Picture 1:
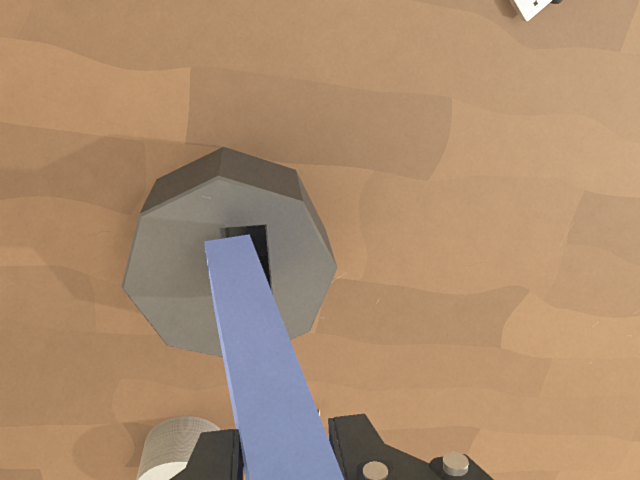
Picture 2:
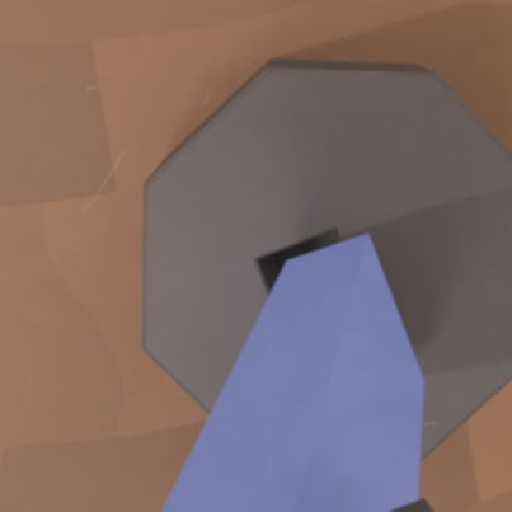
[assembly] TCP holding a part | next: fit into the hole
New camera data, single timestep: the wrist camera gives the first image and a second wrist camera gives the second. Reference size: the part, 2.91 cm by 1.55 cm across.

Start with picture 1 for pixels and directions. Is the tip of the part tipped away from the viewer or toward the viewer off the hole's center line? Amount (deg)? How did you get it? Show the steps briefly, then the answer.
Tip at (231,274)
50 mm back along its center line: (255,362)
If it were straight, that would be at (225,368)
The difference has a component of 4.3 px toward the viewer
At about 2.93 px/mm, that's 4.3 / 2.93 = 1.5 mm
Its rear end leans asin(1.5 / 50) = 2° that way, so its tip points away from the viewer
Answer: away, 2 degrees
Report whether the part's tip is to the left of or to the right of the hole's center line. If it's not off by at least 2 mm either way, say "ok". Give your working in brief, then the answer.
Tip at (231,274), hole at (247,262)
Gap along the axis ≈ 8.4 mm
Pushed straight in, it lands at (232,263)
Its miss has a component of 14.8 px to the left
Scale that way ≈ 2.73 px/mm
Offset = 14.8 / 2.73 = 5.4 mm
Answer: left
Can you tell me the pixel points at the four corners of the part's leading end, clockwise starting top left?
(204,241), (249,234), (256,304), (214,312)
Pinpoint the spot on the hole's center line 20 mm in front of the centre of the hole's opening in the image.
(246,291)
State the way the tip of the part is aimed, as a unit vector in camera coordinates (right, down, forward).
[-0.28, -0.42, 0.86]
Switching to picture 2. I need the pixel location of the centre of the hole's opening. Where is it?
(324,316)
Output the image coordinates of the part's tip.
(355,321)
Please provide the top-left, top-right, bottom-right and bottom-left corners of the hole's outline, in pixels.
(256,259), (337,229), (391,372), (313,401)
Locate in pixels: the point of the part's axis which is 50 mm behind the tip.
(324,453)
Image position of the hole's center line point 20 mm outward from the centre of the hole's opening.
(329,350)
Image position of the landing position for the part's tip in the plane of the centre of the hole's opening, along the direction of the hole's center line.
(352,308)
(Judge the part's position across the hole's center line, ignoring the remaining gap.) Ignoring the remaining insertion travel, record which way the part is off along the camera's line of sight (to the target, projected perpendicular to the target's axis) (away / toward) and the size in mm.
Toward, 0.6 mm
